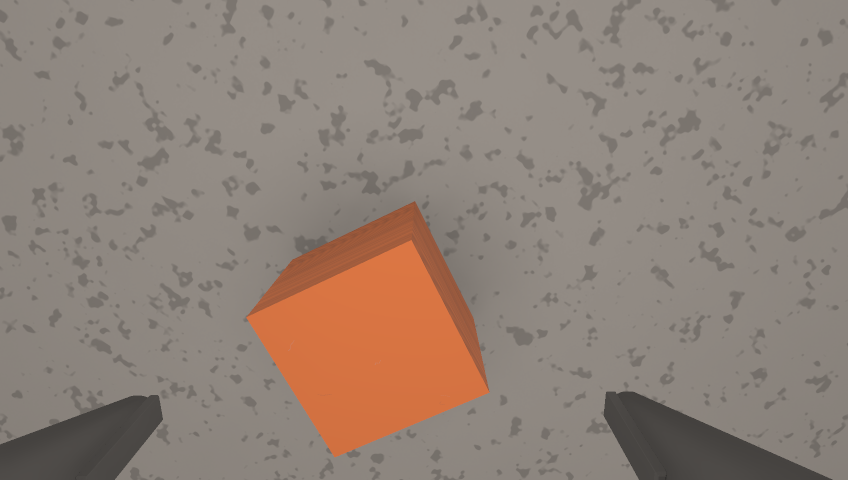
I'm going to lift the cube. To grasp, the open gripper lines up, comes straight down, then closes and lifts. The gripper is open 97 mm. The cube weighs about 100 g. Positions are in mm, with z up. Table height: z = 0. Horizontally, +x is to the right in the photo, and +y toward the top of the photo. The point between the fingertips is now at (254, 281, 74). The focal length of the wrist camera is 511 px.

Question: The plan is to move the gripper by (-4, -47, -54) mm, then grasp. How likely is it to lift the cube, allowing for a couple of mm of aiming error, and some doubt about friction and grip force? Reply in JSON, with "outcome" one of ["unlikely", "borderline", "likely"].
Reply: {"outcome": "unlikely"}

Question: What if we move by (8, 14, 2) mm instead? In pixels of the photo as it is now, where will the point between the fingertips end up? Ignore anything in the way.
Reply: (420, 350)

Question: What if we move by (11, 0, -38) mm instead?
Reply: (430, 328)

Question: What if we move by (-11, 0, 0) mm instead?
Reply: (332, 404)
